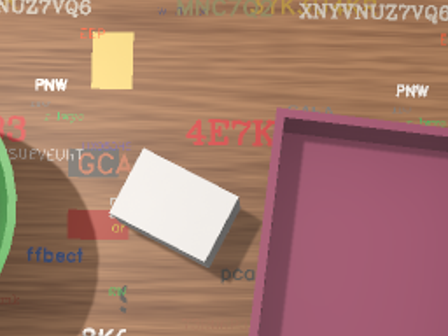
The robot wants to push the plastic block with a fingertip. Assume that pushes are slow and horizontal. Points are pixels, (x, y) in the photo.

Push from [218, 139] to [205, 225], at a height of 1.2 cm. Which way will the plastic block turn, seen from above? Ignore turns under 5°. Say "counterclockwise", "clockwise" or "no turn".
clockwise

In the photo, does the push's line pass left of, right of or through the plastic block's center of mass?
Right of it

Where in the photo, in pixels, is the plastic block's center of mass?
[177, 210]

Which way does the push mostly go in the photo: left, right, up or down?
down
